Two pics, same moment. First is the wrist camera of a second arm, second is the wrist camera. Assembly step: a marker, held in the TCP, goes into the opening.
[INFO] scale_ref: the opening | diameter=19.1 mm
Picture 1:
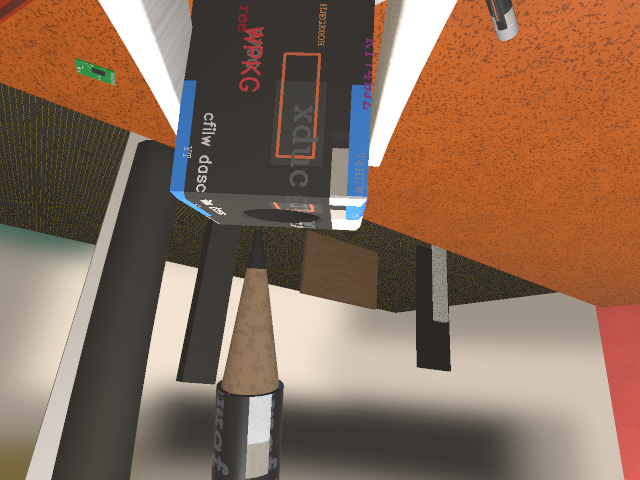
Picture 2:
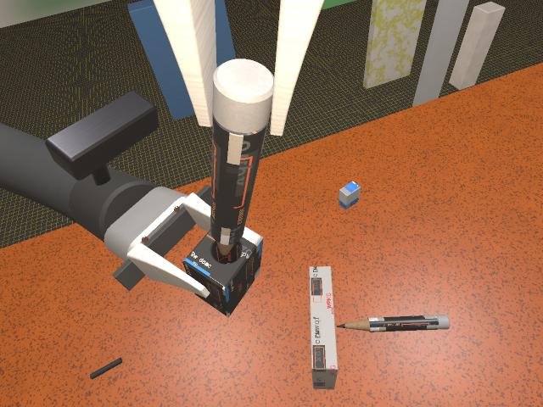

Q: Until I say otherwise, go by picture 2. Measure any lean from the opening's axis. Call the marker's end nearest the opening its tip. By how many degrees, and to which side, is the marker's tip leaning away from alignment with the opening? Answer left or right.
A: 4.9 degrees, left

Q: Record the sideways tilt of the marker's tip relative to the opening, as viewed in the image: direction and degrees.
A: Left, 4.9°

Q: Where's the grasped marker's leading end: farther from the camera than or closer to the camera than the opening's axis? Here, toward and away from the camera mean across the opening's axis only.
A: closer

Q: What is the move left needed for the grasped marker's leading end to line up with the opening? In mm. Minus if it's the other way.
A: -2

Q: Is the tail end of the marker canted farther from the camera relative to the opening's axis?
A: no

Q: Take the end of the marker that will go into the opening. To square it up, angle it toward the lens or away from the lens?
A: Toward the lens
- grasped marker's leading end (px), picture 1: (258, 230)
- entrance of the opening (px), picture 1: (282, 218)
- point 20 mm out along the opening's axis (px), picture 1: (276, 298)
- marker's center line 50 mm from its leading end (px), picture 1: (248, 427)
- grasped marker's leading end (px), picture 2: (223, 257)
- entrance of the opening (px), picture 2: (226, 249)
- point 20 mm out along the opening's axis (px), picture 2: (225, 234)
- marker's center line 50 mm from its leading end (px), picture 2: (228, 219)
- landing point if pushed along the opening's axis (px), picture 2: (224, 259)
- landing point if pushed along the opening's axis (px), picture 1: (259, 219)

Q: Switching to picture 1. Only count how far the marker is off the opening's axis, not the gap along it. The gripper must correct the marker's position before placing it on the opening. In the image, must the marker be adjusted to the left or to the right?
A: To the right

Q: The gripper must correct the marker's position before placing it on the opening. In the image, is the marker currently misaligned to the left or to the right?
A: To the left

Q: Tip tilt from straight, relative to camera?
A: 6.0° toward the camera.

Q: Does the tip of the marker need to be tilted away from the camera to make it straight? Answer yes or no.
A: yes

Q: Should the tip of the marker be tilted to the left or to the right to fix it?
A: The tip should be tilted to the right.

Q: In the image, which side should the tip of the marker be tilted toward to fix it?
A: Right
